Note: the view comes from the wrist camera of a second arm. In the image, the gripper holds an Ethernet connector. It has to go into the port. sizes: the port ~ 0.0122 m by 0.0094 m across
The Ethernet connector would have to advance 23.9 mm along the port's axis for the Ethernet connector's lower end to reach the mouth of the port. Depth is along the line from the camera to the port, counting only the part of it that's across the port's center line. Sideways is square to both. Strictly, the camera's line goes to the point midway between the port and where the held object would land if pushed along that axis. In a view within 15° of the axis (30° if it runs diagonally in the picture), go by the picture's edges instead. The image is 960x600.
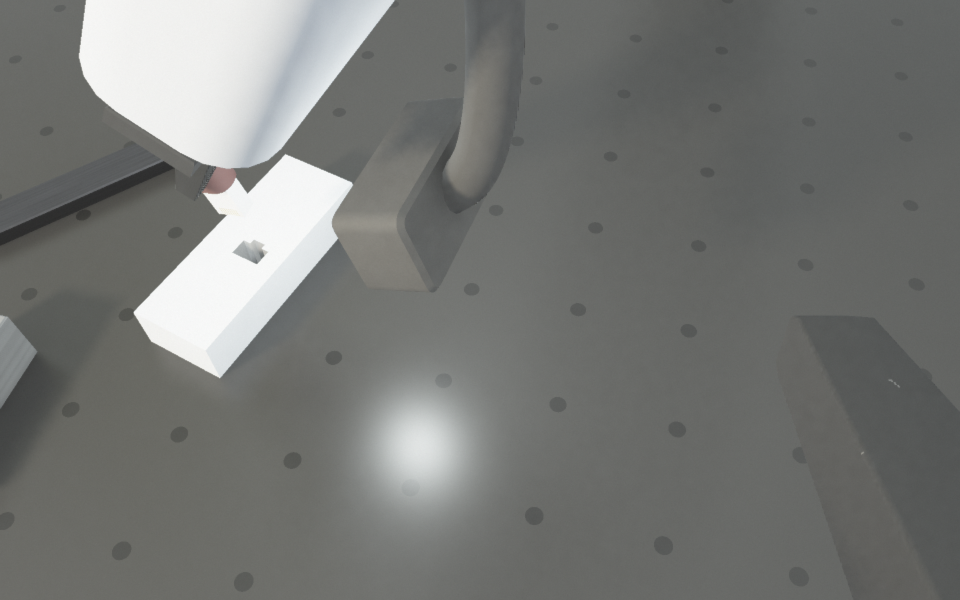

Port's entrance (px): [250, 252]
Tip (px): [236, 208]
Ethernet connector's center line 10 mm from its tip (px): [223, 190]
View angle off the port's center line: 41 deg
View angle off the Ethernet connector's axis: 49 deg
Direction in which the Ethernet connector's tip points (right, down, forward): [0.22, 0.54, 0.81]
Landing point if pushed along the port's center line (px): [252, 250]
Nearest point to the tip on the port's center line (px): [234, 210]
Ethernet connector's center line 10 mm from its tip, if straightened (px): [229, 189]
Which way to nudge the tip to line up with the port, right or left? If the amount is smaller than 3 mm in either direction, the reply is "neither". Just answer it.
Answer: neither
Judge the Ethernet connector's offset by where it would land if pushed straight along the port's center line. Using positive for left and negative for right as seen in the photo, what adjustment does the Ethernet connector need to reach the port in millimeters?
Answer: +0.9 mm
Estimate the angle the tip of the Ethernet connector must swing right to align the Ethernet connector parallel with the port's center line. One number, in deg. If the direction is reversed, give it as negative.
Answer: -12
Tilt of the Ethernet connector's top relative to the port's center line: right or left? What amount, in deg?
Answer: 12 deg left
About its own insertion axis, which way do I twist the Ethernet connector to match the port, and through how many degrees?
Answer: Clockwise, through 9 degrees.
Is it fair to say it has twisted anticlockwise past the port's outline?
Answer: Yes
